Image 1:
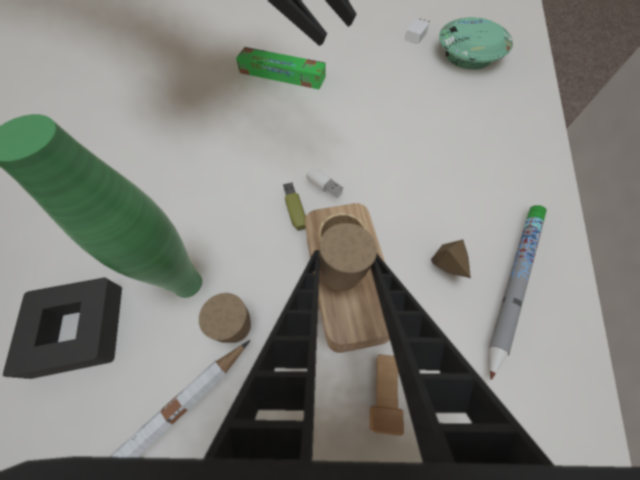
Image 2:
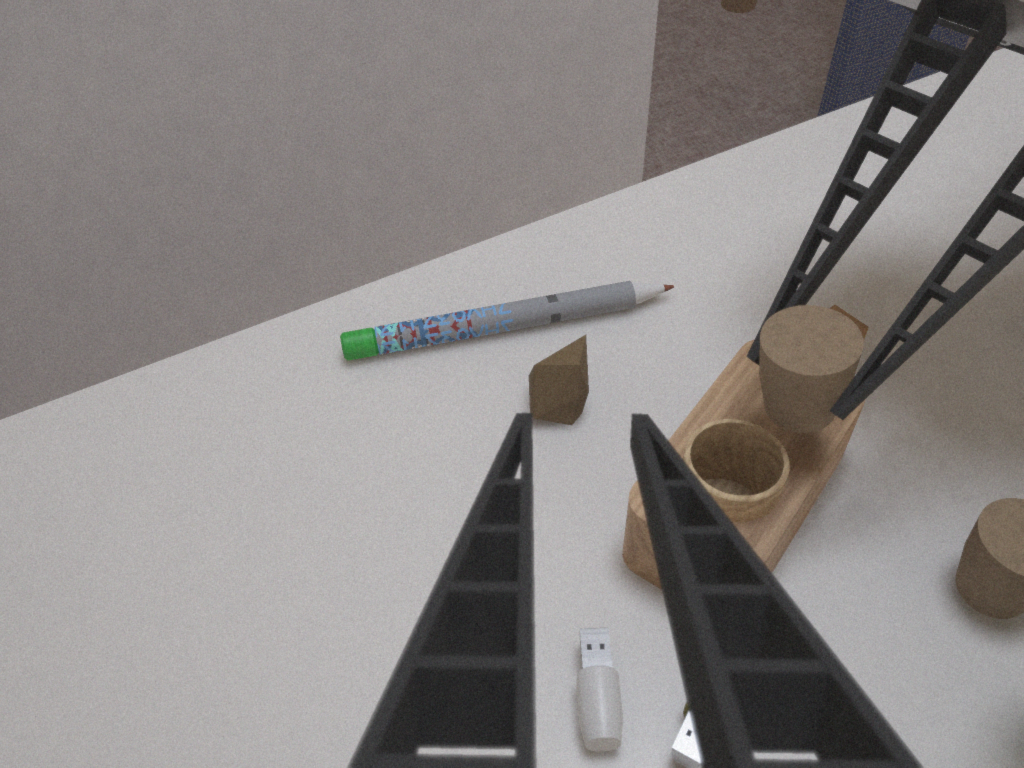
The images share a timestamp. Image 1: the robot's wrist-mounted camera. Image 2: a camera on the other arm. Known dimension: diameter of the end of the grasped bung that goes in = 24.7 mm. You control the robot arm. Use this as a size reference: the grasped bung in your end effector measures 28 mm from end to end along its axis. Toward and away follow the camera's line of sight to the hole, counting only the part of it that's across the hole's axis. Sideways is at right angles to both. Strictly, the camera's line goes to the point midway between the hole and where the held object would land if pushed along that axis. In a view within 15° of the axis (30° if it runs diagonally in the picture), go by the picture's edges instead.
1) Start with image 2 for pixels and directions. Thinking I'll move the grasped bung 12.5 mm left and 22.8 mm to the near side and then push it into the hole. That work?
Not yet. Swing the grasped bung's rear end 5.4° right and 2.4° to the far side, pivoting on its leading end. Then make that move, and slide it straight in.
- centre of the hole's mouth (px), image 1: (343, 233)
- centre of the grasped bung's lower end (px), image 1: (341, 273)
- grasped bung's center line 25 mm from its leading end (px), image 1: (347, 249)
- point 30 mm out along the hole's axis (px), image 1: (346, 203)
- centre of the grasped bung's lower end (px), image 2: (799, 406)
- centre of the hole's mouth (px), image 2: (736, 457)
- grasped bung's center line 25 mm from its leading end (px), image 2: (810, 345)
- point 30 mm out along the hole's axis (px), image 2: (755, 385)
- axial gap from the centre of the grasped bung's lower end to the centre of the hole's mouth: 2.8 mm
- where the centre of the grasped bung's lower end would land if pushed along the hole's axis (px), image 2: (797, 412)
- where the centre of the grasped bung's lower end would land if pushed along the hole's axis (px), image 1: (341, 275)
